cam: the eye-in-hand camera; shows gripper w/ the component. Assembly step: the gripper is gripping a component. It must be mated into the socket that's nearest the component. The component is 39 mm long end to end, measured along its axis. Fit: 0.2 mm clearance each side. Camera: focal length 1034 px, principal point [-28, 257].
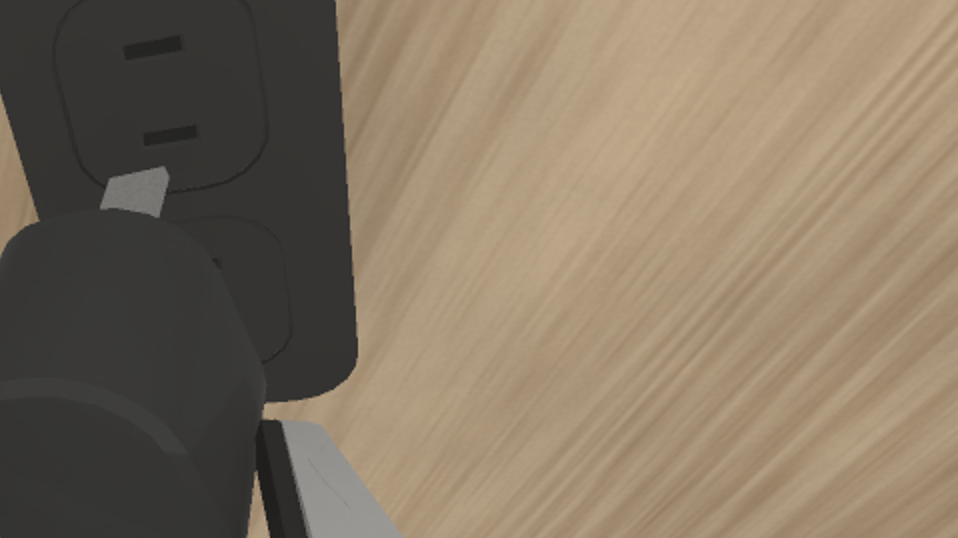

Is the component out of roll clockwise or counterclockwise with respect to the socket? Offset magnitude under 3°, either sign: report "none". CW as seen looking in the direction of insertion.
Counterclockwise
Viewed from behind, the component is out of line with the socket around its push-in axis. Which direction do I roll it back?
Clockwise
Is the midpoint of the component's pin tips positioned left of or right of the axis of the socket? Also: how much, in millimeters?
0.4 mm left
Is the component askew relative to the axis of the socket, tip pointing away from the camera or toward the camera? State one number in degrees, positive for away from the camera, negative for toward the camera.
-1.4
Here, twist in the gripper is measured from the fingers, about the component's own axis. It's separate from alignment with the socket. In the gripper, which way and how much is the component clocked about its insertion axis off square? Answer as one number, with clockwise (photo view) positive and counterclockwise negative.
-28.4°
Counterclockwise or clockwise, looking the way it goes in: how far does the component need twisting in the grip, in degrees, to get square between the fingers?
clockwise, 28.4 degrees
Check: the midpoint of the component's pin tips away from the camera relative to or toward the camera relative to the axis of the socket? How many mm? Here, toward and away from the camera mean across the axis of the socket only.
3.9 mm away
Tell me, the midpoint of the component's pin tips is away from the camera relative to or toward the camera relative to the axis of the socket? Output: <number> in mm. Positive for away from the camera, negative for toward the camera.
3.9
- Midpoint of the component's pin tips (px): [161, 219]
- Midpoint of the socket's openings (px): [161, 95]
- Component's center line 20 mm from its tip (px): [126, 352]
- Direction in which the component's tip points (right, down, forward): [0.29, -0.67, 0.69]
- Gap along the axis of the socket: 19.4 mm
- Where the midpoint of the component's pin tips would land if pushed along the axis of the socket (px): [158, 122]
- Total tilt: 10.4°
